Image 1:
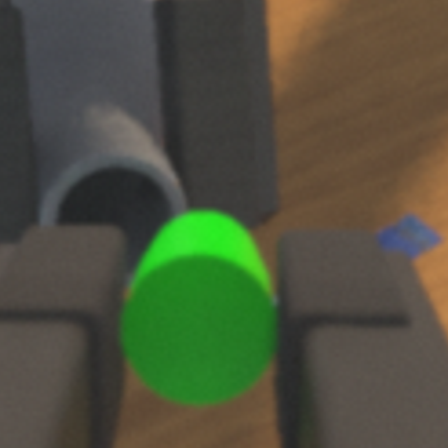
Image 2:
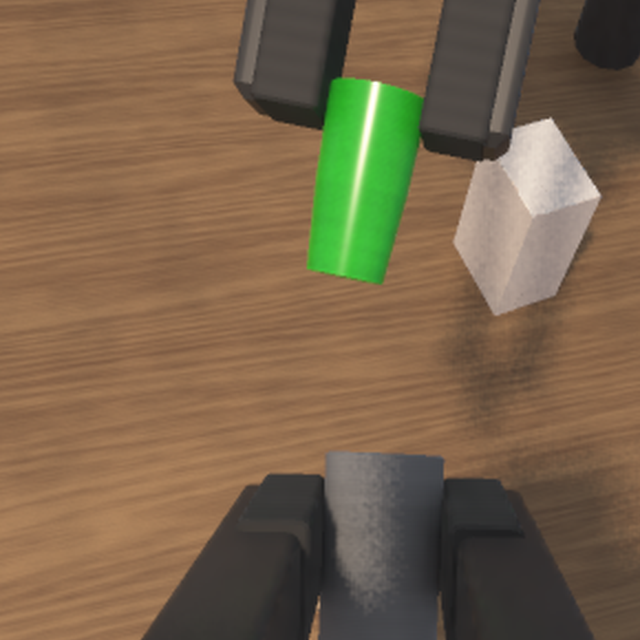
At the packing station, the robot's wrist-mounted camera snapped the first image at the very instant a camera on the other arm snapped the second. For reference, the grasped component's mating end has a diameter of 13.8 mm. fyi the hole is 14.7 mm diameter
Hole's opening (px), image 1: [115, 223]
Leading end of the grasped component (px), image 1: [203, 264]
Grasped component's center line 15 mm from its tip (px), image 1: [201, 298]
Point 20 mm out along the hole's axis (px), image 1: [133, 281]
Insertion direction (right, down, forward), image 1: [-0.16, -0.32, 0.93]
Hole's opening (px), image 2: [385, 454]
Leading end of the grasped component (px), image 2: [344, 277]
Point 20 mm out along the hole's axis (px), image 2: [390, 323]
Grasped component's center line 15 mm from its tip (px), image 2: [364, 176]
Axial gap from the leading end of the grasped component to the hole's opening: 26.1 mm
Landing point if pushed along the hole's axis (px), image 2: [337, 451]
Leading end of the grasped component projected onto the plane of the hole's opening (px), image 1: [171, 190]
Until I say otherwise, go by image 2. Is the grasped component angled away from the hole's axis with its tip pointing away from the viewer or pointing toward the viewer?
Away
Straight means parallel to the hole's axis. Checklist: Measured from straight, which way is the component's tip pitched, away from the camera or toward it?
The tip is pitched 8° away from the camera.
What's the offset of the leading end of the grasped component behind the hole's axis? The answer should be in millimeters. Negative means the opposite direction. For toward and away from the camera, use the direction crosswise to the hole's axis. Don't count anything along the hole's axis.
-3.4
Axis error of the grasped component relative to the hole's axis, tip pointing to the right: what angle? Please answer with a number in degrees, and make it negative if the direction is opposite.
-9
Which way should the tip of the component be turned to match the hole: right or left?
Right
